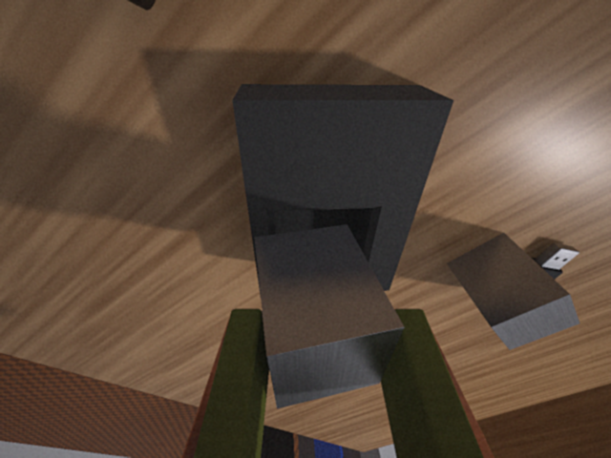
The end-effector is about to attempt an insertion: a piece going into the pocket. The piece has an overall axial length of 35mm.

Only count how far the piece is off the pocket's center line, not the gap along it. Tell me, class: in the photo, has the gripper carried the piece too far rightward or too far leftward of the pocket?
It has carried it too far leftward.
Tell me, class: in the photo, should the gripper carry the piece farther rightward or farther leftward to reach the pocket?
It should carry it farther rightward.
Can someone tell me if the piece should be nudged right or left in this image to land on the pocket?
It should be nudged right.
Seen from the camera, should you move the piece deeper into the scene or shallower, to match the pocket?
Deeper
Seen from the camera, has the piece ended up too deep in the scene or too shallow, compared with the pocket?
Too shallow
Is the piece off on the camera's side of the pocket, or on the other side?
the camera's side
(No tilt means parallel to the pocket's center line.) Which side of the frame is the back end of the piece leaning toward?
Right
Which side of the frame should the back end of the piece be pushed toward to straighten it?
Left
